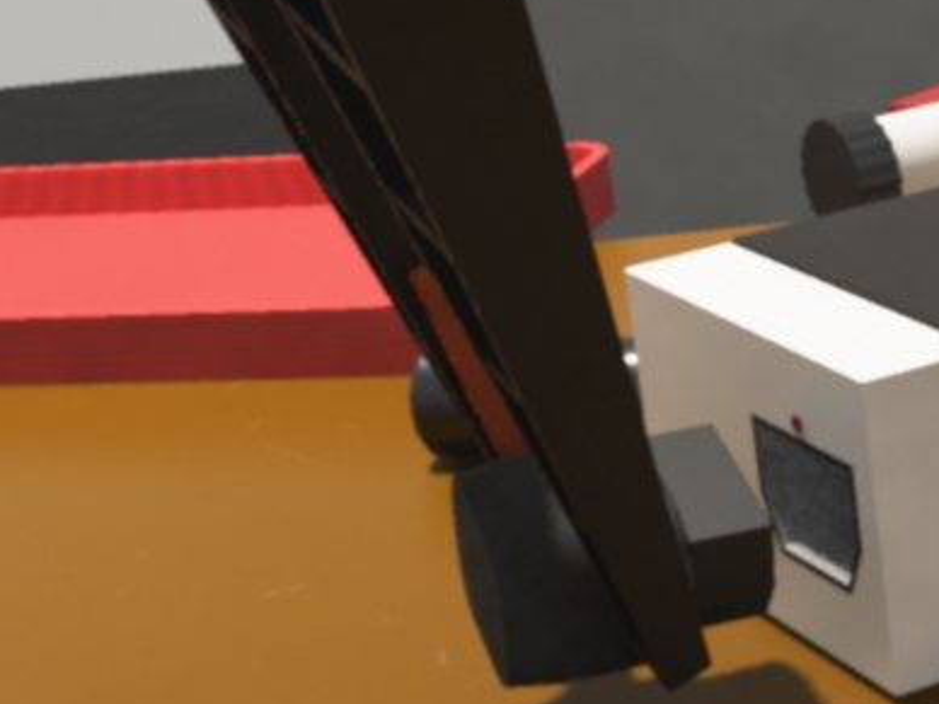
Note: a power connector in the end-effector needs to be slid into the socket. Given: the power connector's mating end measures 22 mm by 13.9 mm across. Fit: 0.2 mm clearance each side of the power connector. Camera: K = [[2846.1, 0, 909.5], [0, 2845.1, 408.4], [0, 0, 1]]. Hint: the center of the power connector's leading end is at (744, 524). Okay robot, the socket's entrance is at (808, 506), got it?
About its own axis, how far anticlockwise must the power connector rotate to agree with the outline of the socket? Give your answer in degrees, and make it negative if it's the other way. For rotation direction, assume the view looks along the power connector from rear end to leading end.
14
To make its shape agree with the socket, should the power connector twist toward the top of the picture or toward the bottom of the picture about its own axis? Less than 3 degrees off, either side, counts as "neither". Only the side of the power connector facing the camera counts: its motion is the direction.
Up
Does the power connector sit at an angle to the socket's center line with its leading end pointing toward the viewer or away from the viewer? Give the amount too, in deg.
9 degrees toward
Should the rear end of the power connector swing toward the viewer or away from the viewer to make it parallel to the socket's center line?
Toward
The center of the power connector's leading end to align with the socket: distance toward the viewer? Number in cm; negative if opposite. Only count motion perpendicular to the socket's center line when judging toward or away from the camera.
0.00
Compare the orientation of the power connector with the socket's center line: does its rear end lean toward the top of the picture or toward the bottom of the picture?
Up
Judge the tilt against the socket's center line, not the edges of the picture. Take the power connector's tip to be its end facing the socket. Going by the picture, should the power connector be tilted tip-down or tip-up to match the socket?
tip-up
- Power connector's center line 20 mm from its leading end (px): (569, 562)
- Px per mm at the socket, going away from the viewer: 3.6
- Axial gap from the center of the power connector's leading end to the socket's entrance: 0.80 cm
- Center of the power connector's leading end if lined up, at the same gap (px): (744, 525)
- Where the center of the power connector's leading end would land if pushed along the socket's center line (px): (808, 506)
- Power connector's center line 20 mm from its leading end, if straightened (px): (579, 573)
